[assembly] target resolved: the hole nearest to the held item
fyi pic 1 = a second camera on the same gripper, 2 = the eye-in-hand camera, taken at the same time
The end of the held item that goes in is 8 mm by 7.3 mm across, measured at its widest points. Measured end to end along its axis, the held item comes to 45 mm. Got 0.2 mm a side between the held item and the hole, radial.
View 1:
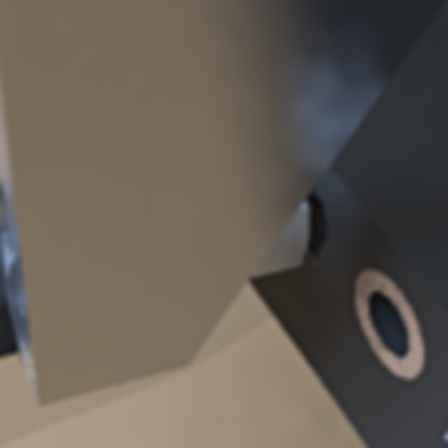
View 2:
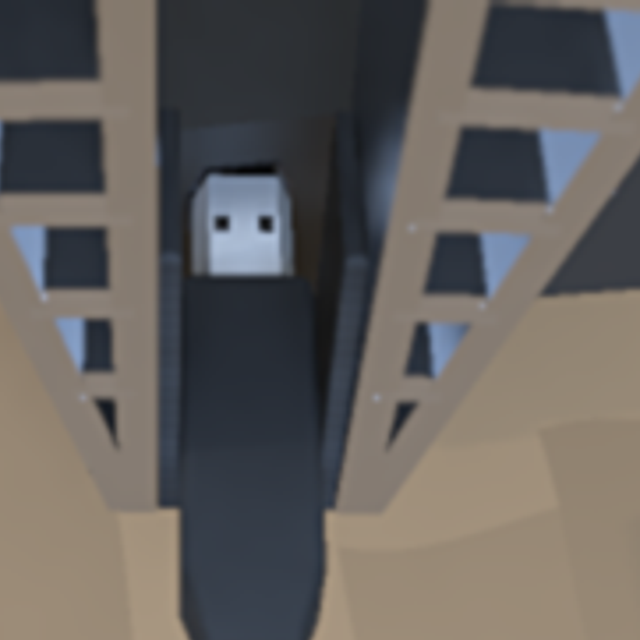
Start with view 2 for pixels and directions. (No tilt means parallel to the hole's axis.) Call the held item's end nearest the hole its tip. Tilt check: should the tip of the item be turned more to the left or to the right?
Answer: left

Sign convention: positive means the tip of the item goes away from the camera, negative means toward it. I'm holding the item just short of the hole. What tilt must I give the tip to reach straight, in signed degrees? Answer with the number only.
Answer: -3

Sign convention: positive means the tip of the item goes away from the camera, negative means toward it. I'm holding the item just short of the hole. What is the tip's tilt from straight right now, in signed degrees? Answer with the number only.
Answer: 3

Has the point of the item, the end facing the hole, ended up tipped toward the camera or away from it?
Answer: Away from it
